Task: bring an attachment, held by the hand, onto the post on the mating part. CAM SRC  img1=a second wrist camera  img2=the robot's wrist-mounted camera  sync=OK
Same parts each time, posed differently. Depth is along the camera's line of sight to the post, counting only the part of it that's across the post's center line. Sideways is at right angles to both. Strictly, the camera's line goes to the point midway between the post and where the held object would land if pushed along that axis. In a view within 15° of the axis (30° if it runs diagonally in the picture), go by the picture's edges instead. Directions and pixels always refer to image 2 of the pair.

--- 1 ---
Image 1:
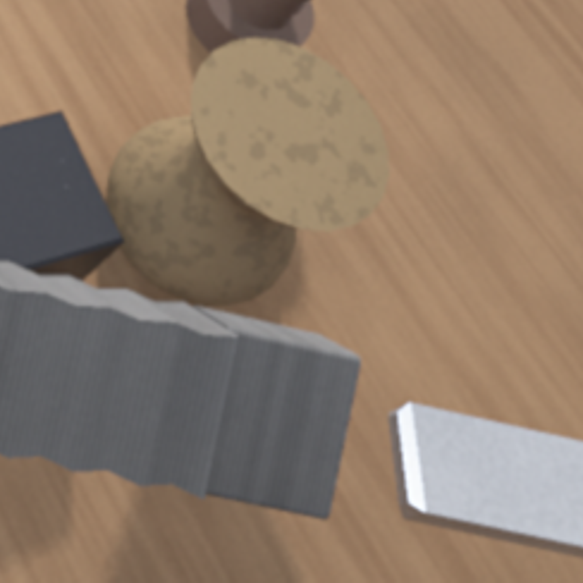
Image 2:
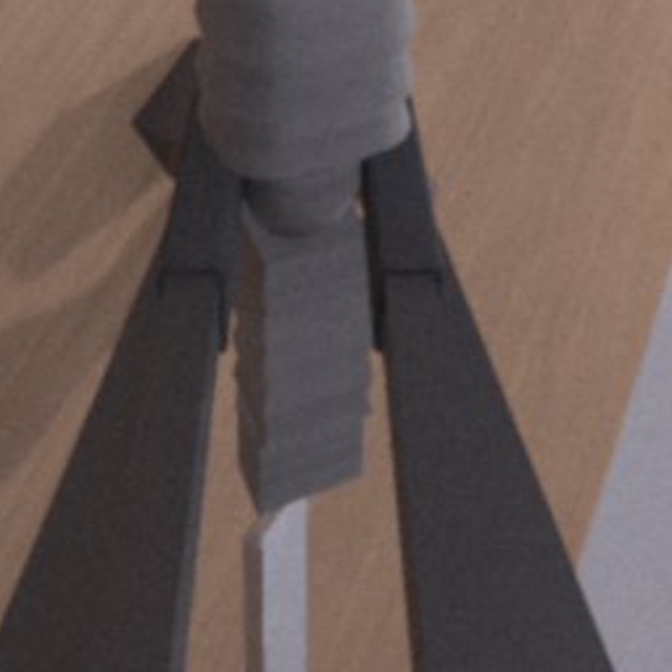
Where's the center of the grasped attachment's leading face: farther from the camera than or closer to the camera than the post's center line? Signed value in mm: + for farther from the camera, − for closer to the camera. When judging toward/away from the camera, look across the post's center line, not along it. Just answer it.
-3
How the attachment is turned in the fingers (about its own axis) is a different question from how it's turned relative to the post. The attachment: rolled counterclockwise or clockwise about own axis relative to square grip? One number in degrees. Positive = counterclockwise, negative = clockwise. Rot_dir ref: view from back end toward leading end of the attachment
22
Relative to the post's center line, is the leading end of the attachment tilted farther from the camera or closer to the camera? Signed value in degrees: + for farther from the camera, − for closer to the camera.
0
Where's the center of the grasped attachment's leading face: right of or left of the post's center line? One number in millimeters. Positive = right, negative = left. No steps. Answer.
4
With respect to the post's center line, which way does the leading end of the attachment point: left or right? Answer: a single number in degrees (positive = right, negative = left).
0
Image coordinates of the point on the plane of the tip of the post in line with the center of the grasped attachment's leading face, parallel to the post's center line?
[299, 525]

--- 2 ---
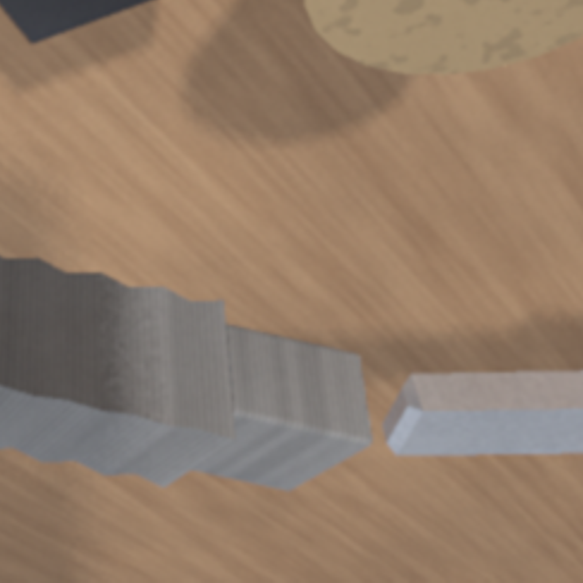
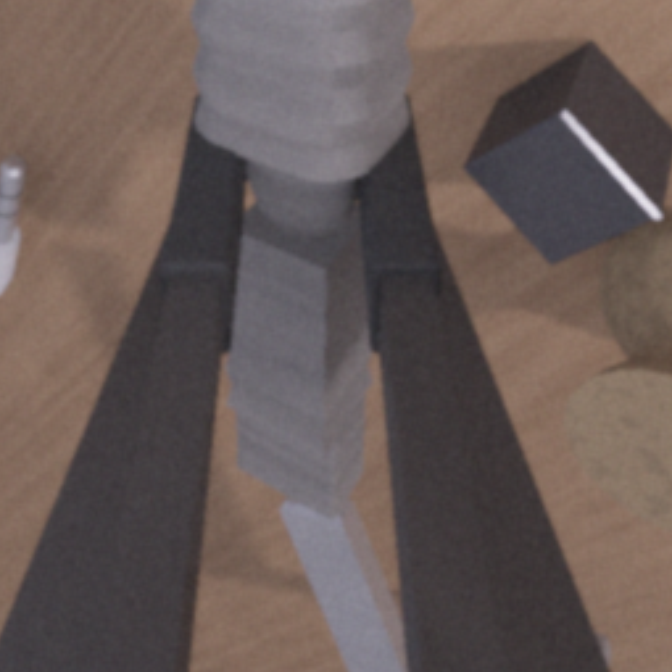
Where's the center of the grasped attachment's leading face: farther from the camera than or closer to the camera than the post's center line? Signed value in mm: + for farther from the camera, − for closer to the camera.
-2
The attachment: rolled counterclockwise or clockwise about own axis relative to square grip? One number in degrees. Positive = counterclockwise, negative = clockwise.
-31
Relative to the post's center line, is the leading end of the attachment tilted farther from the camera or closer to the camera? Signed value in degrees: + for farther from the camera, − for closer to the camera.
10
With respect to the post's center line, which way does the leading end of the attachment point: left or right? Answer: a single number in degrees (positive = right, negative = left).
-16
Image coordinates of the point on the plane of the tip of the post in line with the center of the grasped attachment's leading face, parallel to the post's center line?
[316, 509]

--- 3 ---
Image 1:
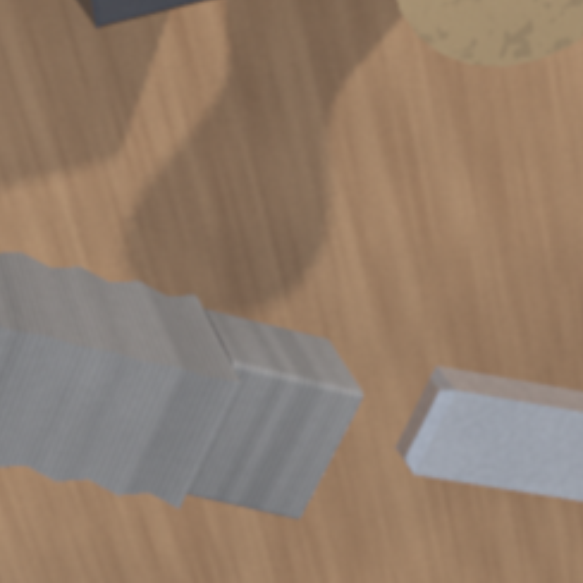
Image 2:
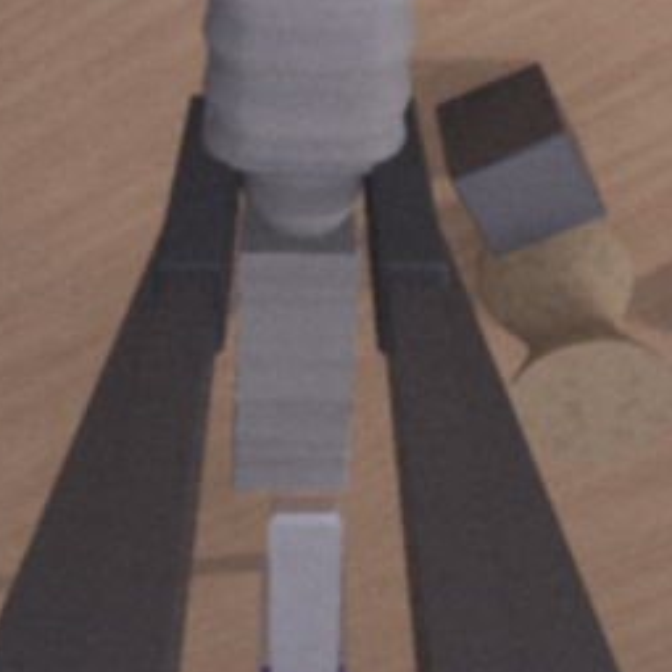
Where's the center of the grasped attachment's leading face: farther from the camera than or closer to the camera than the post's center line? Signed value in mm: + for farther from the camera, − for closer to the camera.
-1
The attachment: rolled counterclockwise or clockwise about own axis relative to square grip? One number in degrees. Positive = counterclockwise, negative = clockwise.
0
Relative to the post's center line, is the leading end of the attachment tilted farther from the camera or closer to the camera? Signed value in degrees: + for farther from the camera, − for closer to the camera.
-4
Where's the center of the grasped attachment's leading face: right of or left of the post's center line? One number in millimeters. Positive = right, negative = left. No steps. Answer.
-3
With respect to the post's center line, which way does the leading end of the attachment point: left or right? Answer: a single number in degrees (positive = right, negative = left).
-2
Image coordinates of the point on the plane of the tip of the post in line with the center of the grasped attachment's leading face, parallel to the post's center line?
[289, 514]

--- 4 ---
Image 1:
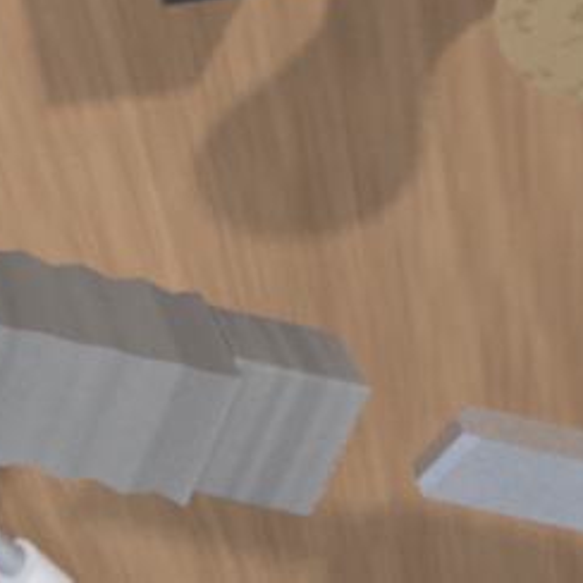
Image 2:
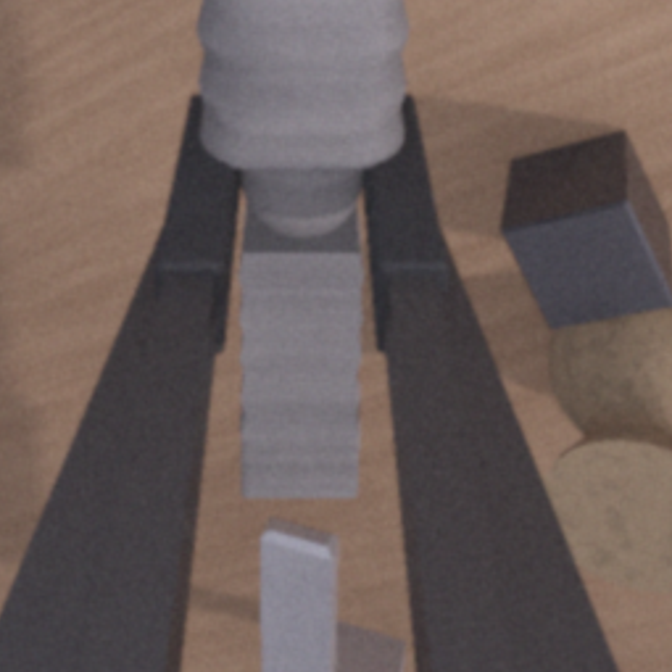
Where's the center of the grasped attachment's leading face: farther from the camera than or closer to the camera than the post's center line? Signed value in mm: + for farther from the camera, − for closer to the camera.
0
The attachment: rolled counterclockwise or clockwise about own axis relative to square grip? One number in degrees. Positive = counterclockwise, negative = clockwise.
0
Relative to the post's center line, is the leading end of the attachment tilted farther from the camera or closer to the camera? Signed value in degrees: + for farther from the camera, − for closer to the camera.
0
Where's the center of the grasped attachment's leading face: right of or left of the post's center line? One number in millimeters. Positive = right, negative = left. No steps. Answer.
0
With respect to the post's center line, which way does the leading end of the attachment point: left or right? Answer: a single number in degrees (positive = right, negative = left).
0
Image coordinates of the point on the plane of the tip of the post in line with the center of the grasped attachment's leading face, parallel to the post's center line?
[299, 532]

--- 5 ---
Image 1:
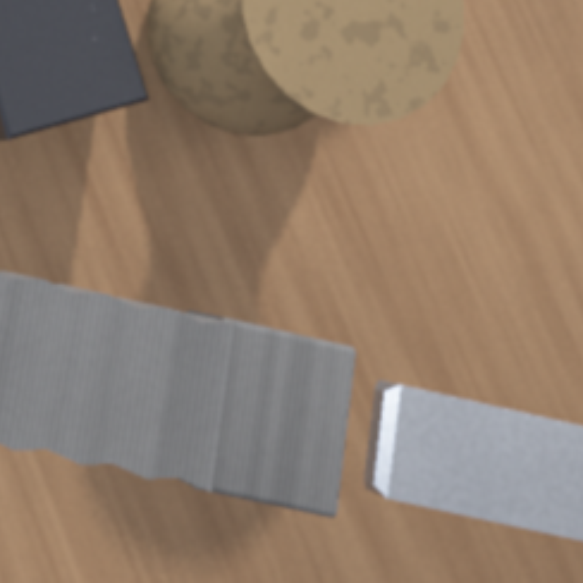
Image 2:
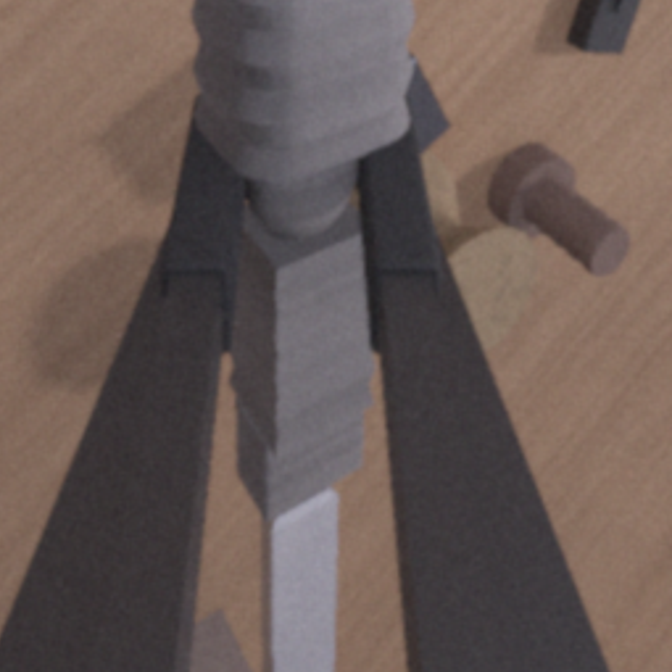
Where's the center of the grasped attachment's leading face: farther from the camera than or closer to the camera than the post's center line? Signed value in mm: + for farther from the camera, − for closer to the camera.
0
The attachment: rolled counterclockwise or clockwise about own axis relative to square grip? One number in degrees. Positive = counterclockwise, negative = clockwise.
31
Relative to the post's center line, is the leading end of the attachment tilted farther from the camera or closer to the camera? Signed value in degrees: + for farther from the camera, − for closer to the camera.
0
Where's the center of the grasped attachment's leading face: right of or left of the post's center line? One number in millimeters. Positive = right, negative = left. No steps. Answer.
0
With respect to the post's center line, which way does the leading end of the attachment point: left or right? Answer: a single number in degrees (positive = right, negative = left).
0
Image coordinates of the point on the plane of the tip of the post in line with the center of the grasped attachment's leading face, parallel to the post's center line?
[299, 498]
